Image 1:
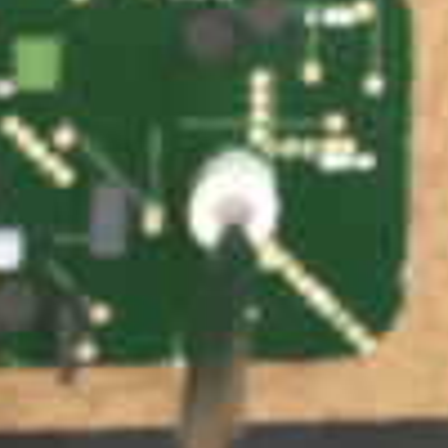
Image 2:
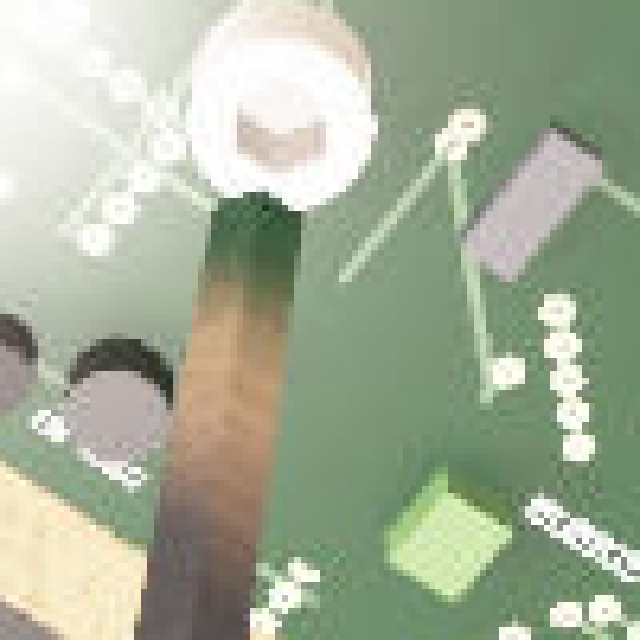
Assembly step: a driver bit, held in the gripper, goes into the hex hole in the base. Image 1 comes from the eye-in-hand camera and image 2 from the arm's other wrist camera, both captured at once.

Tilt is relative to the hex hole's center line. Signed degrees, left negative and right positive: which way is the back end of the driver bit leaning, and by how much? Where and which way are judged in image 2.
-3°
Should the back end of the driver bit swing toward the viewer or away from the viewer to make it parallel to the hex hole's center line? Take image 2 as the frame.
toward
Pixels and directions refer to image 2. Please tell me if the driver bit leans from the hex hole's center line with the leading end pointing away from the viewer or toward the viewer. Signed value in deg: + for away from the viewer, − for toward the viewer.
-6
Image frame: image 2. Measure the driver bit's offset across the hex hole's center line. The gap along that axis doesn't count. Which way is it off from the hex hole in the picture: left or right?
Left
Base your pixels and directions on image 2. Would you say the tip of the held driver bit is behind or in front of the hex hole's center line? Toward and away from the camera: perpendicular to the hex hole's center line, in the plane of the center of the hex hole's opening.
behind
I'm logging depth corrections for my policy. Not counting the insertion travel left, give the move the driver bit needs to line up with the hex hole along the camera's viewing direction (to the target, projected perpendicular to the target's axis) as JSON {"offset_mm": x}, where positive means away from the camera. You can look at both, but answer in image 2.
{"offset_mm": -1.0}
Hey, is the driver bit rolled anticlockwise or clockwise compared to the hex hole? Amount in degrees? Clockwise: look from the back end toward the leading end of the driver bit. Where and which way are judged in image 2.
clockwise, 2 deg
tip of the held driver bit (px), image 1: [232, 244]
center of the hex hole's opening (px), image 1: [232, 214]
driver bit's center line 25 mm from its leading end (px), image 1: [223, 320]
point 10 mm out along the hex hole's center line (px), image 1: [230, 247]
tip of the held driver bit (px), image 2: [256, 227]
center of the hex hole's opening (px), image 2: [281, 128]
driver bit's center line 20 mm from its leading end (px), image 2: [225, 423]
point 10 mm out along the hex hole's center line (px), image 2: [278, 194]
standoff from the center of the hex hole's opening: 12.5 mm
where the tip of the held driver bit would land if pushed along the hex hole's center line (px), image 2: [261, 143]
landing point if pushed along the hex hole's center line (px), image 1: [235, 203]
